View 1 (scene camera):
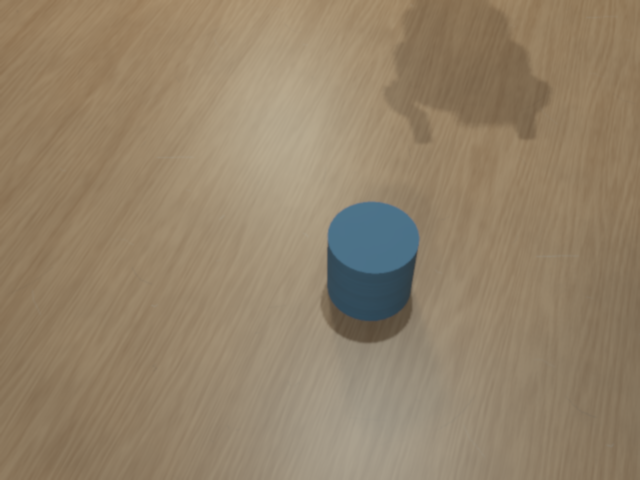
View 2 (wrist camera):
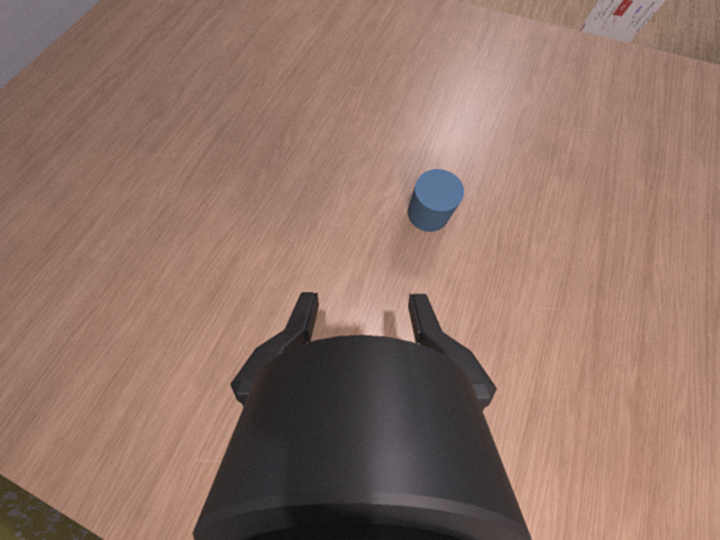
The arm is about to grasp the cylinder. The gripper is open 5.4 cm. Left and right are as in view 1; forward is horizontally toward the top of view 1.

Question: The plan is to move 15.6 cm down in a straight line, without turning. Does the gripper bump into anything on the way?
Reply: Yes
